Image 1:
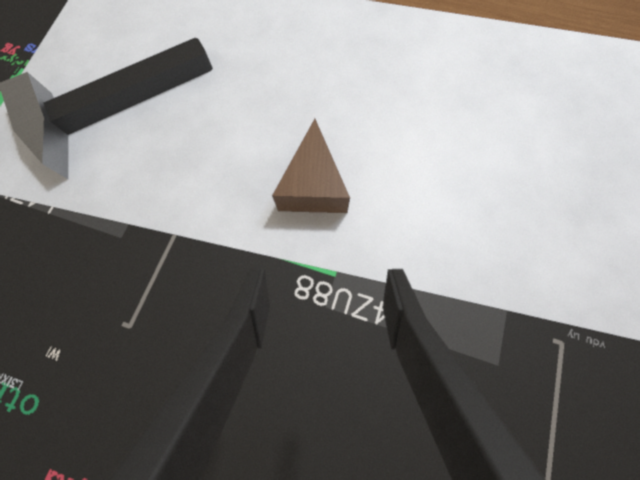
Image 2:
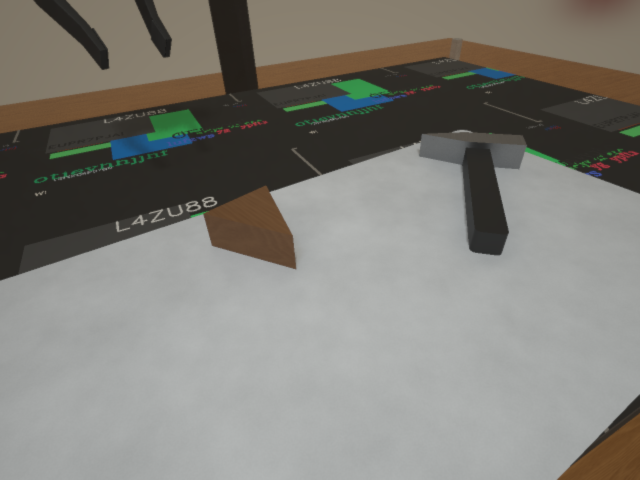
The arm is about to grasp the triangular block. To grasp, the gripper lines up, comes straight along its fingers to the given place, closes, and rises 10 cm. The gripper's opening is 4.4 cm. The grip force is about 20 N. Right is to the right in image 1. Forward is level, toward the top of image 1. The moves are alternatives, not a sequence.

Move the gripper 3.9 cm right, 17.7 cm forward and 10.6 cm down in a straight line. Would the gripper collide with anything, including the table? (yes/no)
no

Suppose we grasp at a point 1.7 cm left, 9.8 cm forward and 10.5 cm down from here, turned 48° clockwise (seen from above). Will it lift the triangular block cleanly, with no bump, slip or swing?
No.
